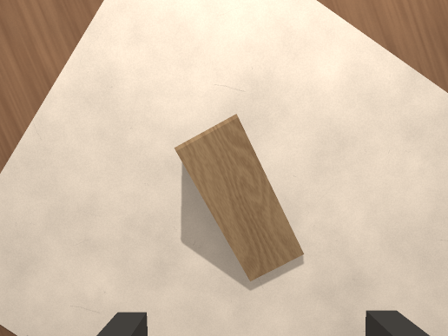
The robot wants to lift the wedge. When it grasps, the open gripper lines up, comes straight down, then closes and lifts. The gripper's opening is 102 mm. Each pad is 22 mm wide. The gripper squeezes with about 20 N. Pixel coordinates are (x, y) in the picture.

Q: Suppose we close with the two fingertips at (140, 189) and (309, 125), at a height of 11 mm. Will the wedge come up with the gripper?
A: Yes
